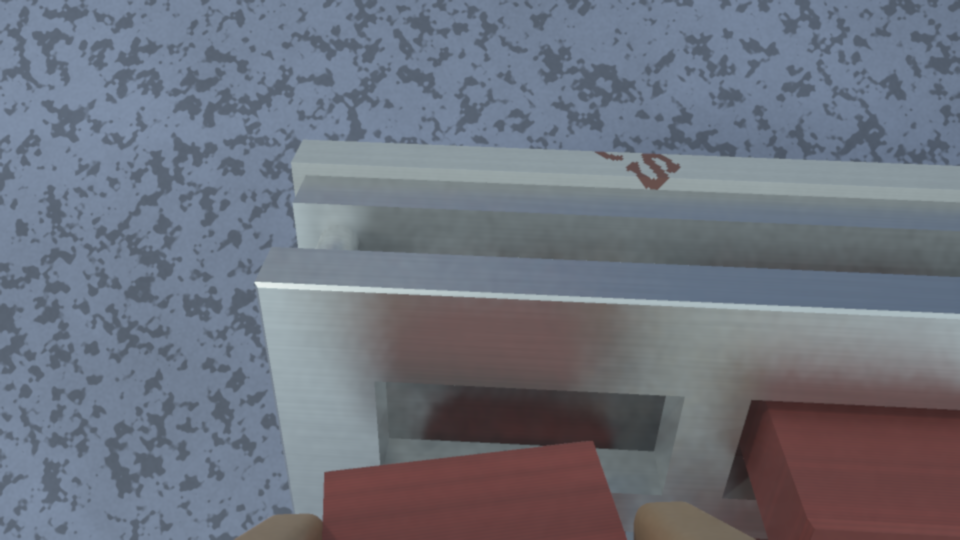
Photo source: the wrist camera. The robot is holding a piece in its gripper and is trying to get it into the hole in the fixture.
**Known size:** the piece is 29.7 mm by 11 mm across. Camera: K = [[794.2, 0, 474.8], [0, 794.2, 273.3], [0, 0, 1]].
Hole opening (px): [524, 440]
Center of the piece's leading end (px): [461, 484]
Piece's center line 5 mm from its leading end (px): [466, 520]
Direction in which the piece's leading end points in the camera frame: [-0.13, -0.56, 0.82]
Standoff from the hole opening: 7.0 mm
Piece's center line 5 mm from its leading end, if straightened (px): [458, 520]
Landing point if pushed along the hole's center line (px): [465, 439]
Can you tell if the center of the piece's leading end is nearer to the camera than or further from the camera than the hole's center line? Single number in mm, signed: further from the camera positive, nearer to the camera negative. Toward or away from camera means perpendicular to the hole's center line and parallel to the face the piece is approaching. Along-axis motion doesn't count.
0.2
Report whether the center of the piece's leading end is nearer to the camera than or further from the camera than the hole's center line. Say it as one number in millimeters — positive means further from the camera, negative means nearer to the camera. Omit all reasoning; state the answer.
0.2
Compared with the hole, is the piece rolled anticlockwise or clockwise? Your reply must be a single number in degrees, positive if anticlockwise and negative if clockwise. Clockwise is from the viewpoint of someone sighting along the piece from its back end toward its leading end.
2
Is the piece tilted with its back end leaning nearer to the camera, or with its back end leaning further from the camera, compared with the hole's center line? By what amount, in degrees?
Nearer, 1°
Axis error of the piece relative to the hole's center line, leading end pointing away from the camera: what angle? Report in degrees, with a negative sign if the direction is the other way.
1
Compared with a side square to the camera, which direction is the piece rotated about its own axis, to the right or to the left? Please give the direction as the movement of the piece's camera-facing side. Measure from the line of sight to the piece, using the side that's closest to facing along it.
Right
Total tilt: 10°
